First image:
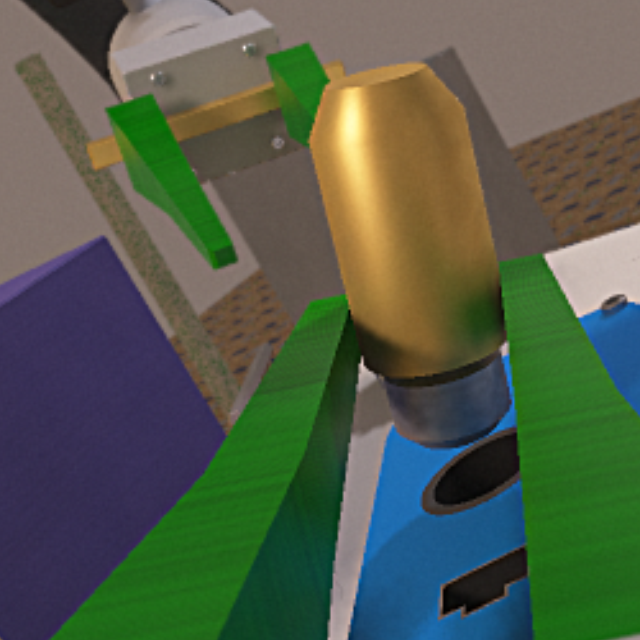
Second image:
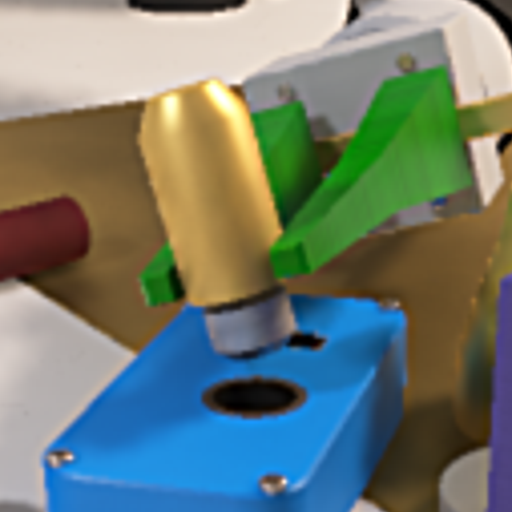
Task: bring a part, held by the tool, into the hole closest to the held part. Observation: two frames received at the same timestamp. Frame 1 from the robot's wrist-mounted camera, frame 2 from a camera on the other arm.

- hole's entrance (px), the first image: [485, 468]
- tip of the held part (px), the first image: [456, 428]
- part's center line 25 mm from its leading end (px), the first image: [421, 274]
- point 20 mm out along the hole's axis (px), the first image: [423, 359]
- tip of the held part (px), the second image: [258, 350]
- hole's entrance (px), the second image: [254, 396]
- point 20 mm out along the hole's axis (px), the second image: [252, 306]
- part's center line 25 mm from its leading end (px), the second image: [225, 235]
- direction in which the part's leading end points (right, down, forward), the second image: [0.27, 0.90, 0.35]
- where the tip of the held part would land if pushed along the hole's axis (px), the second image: [259, 390]
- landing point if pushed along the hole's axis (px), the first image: [485, 478]
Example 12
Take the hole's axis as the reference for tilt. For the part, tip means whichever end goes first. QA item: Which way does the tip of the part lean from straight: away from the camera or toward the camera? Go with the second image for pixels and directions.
The tip leans 7.2° toward the camera.
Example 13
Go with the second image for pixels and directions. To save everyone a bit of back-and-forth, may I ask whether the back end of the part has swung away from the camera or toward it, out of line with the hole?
Away
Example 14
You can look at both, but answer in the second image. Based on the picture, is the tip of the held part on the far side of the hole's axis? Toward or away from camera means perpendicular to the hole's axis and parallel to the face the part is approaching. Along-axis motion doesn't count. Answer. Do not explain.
yes
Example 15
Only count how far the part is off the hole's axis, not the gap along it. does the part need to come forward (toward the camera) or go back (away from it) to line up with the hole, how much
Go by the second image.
forward, 3.6 mm
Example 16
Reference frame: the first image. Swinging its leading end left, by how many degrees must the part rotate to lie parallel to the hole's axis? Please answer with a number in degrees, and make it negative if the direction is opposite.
-15.4
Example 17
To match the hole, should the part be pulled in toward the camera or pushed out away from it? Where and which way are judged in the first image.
Pushed out
